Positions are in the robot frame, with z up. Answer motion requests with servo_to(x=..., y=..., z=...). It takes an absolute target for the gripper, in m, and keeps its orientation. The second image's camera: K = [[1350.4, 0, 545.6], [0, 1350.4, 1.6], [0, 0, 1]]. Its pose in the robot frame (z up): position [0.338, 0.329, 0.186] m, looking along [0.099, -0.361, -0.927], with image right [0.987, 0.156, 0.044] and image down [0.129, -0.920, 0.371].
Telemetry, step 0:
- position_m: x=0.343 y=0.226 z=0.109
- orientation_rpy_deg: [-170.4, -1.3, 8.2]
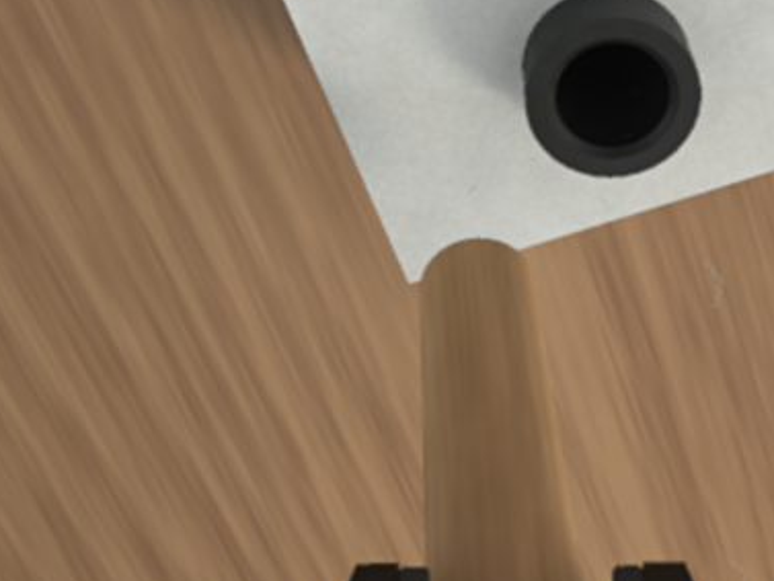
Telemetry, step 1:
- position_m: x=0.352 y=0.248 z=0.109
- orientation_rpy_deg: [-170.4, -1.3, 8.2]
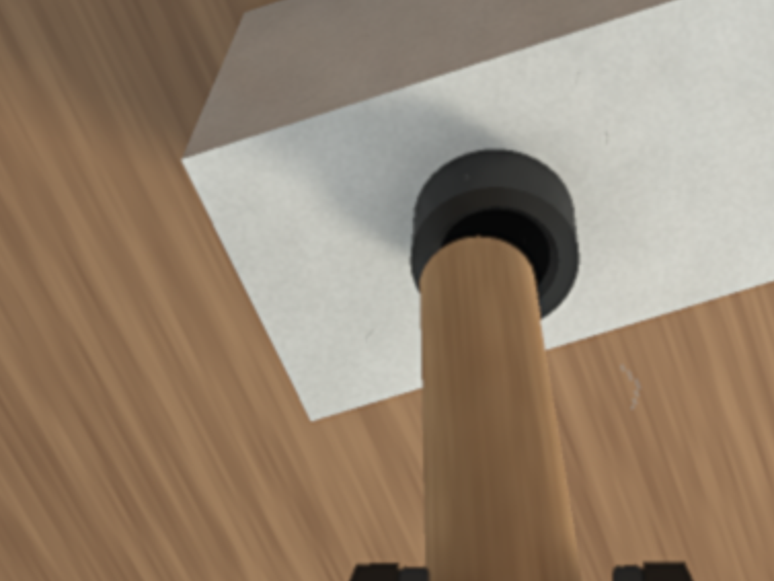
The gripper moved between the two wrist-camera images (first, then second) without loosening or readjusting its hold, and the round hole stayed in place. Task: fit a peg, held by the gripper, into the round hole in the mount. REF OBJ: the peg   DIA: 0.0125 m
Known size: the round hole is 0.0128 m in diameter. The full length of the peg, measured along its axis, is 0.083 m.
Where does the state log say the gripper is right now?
x=0.352 y=0.248 z=0.109

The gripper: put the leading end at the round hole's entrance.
servo_to(x=0.354, y=0.247, z=0.103)
